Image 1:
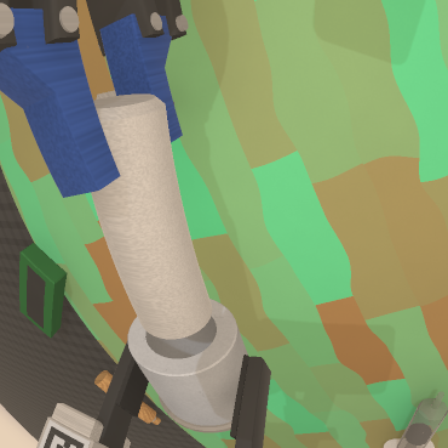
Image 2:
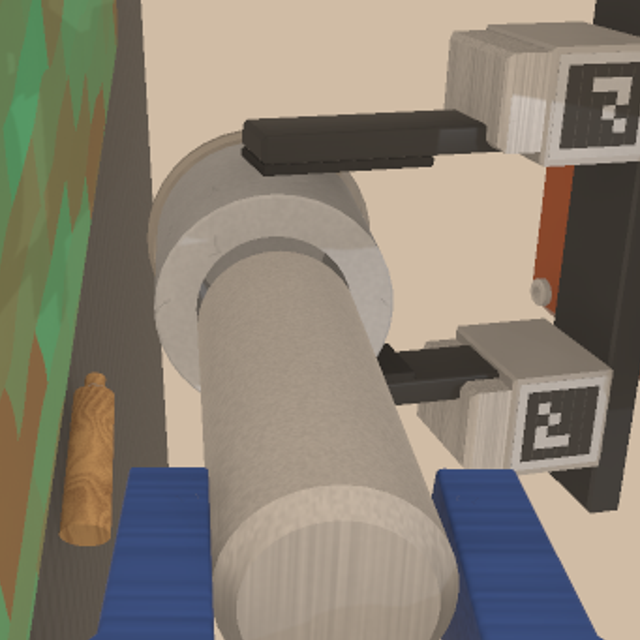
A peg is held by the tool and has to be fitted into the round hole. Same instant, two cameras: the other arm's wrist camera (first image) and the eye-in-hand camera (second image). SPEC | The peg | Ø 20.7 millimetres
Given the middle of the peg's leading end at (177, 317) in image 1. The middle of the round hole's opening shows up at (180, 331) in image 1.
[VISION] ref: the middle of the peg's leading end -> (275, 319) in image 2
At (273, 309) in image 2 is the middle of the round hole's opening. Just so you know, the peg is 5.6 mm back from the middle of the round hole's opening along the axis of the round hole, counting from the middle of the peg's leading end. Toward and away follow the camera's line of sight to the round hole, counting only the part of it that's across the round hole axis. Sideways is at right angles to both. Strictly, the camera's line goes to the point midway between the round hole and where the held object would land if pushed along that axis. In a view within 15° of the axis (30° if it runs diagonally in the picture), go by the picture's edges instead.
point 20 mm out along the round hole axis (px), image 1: (157, 276)
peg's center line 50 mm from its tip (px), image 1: (124, 138)
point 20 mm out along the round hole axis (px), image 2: (288, 376)
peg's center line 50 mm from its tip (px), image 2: (325, 548)
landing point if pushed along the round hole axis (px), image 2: (272, 302)
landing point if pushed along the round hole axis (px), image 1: (183, 330)
